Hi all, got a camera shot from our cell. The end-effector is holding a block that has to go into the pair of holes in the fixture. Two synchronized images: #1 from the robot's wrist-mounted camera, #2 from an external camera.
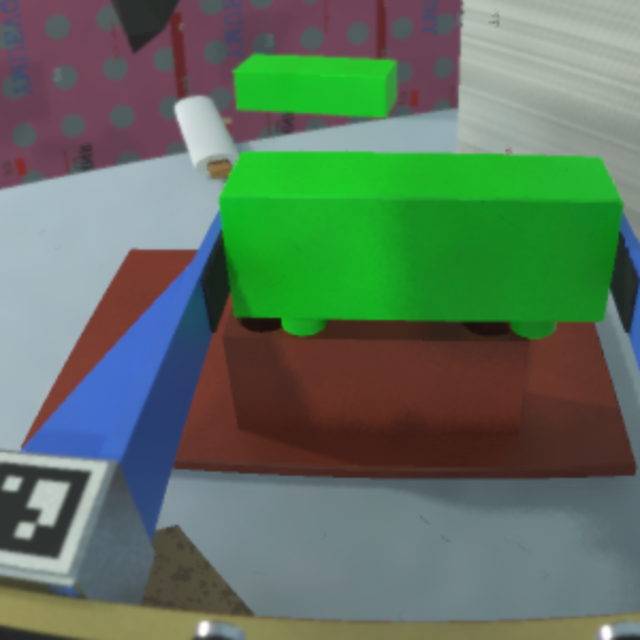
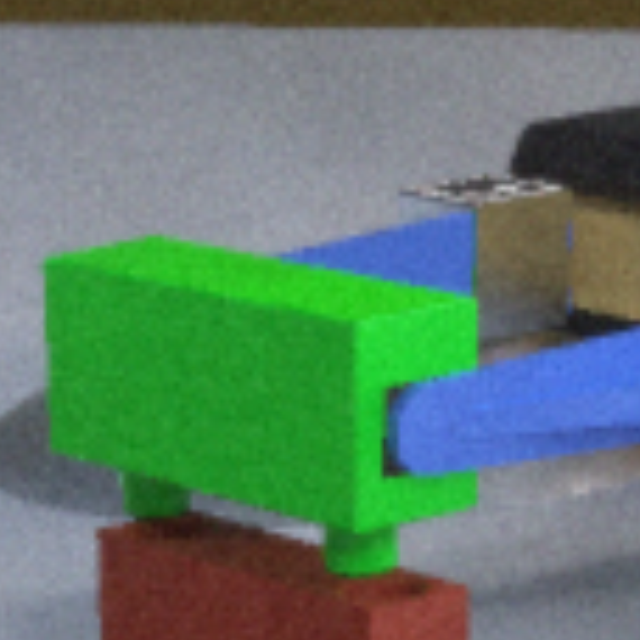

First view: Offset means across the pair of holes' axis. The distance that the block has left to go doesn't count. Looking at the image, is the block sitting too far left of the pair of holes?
No

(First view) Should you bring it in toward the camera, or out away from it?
Out away from it

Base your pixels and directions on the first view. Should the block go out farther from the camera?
Yes

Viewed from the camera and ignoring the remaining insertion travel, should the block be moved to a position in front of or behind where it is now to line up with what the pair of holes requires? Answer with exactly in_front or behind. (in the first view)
behind
